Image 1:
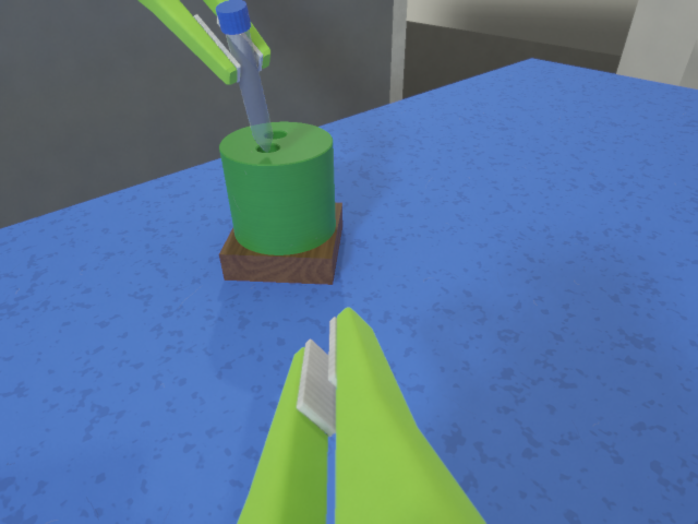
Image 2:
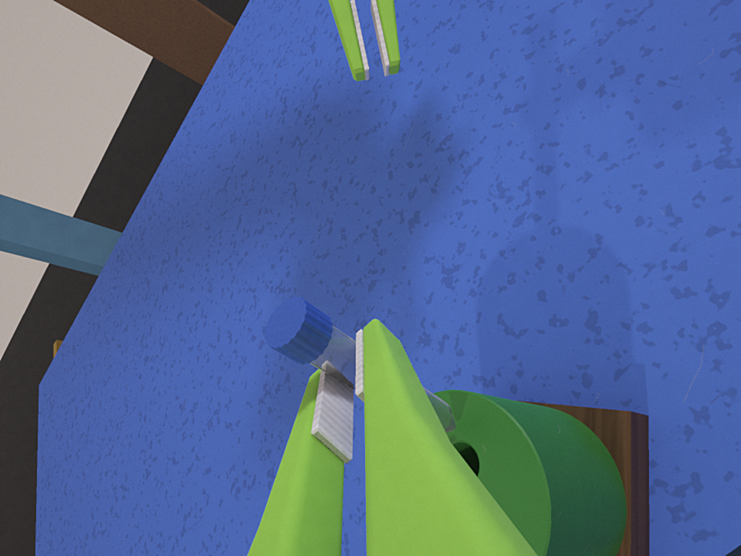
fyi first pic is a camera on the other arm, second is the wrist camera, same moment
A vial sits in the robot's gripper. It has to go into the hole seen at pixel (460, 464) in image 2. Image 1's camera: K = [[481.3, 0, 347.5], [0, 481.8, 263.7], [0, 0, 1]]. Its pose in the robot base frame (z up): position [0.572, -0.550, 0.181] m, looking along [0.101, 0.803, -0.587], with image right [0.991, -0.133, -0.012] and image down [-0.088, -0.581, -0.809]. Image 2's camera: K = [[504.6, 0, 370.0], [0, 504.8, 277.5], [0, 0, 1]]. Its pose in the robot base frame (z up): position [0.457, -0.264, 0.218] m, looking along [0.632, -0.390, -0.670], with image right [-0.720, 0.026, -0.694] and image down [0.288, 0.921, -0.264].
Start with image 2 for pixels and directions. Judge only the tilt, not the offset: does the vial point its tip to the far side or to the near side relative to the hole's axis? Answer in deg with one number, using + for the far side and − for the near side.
+4

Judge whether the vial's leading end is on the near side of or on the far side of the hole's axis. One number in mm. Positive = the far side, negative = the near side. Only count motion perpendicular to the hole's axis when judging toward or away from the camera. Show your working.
Image 2: tip at (452, 427), hole at (460, 464)
Image 1: tip at (267, 150), hole at (268, 147)
Let g be the gap along the axis, d the offset away from image 2's camera, and s the offset downward in image 2
s ≈ -11.6 mm
In image 2 it looks 2.2 mm out along the axis: 0.57 g + 0.82 d + 0.05 s = 2.2
In image 1 it looks -1.6 mm out along the axis: 0.93 g - 0.07 d + 0.37 s = -1.6
Solving: g = 3.0 mm, d = 1.3 mm
Answer: +1.3

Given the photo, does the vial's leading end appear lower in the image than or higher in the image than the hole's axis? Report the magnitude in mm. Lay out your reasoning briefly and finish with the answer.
Tip at (452, 427), hole at (460, 464)
Gap along the axis ≈ 3.0 mm
Pushed straight in, it lands at (457, 427)
Its miss has a component of 36.3 px toward the top of the picture
Scale that way ≈ 3.12 px/mm
Offset = 36.3 / 3.12 = 11.6 mm
Answer: 11.6 mm higher

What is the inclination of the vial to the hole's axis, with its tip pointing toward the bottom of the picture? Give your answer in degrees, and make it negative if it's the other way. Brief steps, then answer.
Tip at (452, 427)
50 mm back along its center line: (360, 369)
If it were straight, that would be at (344, 414)
The difference has a component of 46.2 px toward the top of the picture
At about 3.73 px/mm, that's 46.2 / 3.73 = 12.4 mm
Its rear end leans asin(12.4 / 50) = 14° that way, so its tip points toward the bottom of the picture
Answer: +14
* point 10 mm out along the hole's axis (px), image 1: (266, 131)
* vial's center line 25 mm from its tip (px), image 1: (257, 112)
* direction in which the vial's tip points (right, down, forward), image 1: [0.08, 0.64, 0.77]
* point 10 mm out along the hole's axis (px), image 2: (442, 463)
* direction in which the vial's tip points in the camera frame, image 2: [0.61, 0.50, 0.62]
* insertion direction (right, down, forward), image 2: [0.69, 0.26, 0.67]
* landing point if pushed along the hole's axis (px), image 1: (267, 155)

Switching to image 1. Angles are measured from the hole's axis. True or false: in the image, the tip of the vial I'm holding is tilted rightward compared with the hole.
True

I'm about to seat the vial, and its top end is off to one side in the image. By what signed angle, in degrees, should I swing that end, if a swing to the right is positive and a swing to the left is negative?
6°

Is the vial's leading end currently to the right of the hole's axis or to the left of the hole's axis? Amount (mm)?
0.8 mm left
